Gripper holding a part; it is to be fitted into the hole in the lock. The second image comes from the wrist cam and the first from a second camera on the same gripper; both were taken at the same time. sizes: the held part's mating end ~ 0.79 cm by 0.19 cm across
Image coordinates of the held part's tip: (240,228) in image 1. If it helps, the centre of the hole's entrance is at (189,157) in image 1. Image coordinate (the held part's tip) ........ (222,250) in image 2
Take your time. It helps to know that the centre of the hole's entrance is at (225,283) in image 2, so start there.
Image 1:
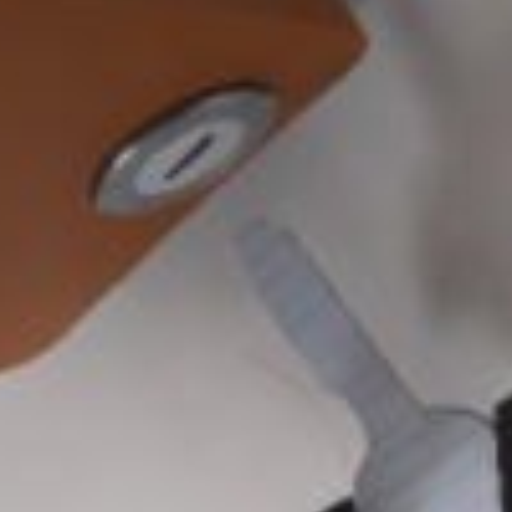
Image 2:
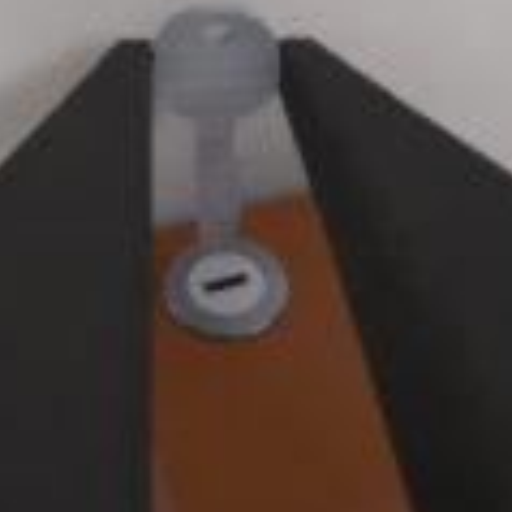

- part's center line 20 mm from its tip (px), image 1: (349,372)
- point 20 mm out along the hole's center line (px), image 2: (230,214)
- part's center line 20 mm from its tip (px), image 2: (220,157)
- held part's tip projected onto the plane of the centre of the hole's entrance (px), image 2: (220,285)
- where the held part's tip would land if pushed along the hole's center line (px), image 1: (194,151)

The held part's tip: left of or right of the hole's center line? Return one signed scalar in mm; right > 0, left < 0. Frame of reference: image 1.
0.8

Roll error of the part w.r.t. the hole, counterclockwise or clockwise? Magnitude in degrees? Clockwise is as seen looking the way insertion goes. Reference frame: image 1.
Unclear from this view: somewhere between 23° clockwise and 6° counterclockwise. A closer look or another angle would help.

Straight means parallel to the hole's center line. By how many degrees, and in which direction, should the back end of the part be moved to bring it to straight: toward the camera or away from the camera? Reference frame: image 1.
10°, toward the camera

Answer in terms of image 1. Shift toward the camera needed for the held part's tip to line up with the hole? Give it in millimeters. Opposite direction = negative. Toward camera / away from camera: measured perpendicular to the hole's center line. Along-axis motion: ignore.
-0.7

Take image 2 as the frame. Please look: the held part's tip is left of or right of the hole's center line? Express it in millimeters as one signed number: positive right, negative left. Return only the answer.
-0.9
